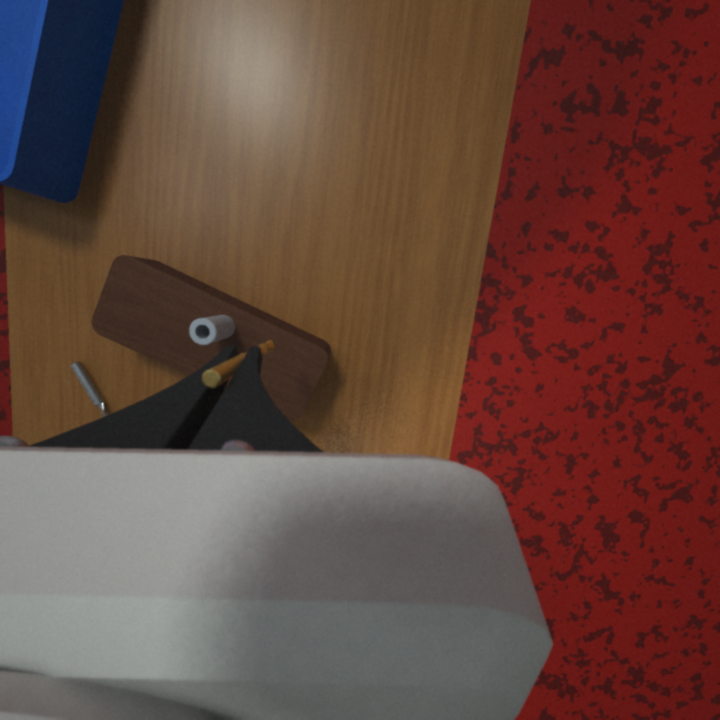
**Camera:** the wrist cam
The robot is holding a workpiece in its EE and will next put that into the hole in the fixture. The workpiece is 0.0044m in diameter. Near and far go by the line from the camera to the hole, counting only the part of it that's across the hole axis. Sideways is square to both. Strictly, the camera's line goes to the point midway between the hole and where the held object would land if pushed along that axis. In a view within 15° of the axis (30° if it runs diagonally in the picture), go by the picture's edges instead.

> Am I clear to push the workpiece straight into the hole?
Not yet. Shift the workpiece 14.2 mm toward the top of the picture and 24.5 mm further from the camera. Then guide it straight in.

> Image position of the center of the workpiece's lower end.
[271, 345]

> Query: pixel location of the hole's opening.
[202, 331]

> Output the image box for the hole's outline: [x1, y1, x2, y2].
[195, 324, 209, 338]

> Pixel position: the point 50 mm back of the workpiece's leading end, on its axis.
[222, 372]

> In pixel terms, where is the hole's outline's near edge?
[208, 329]

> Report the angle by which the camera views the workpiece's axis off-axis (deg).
16°

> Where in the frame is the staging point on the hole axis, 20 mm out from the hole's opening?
[178, 337]

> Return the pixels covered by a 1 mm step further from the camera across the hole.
2.5

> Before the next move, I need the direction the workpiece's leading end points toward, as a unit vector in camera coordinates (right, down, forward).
[0.01, -0.18, 0.98]

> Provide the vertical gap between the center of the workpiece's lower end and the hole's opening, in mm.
4.6 mm

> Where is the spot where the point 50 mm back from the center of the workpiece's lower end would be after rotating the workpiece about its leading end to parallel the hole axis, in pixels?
[228, 372]

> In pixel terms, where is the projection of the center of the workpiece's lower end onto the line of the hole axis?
[197, 333]
